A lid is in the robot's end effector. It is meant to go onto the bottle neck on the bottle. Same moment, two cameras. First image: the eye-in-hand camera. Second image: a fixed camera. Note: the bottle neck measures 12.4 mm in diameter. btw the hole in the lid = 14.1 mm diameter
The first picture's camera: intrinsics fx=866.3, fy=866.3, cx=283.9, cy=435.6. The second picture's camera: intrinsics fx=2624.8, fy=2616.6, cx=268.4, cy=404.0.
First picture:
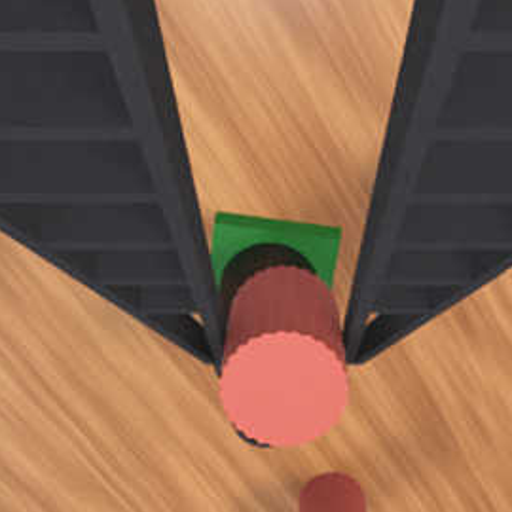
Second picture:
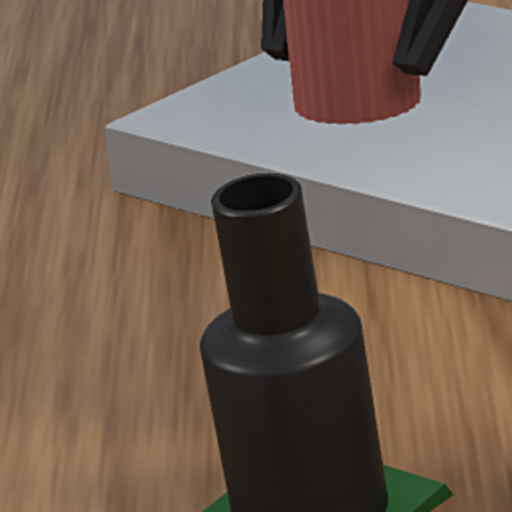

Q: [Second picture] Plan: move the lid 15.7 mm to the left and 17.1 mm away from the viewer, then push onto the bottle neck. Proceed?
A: Not yet. That move goes the wrong way. Tilt the lid's tail end 3° to the left and 6° toward the viewer, pivoting on its leading end. Shift the lid 15.7 mm to the left and 17.1 mm toward the viewer. Then guide it straight on.
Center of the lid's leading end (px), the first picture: [284, 318]
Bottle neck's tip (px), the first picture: [266, 421]
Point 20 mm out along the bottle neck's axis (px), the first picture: [264, 493]
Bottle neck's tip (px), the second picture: [255, 193]
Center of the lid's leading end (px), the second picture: [357, 102]
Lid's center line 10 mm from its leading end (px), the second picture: [351, 34]
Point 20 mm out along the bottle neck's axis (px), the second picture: [232, 58]
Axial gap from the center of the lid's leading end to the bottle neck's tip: 2.9 mm
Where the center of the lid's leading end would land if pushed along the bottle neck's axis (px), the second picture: [360, 121]
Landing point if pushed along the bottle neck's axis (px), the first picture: [284, 309]
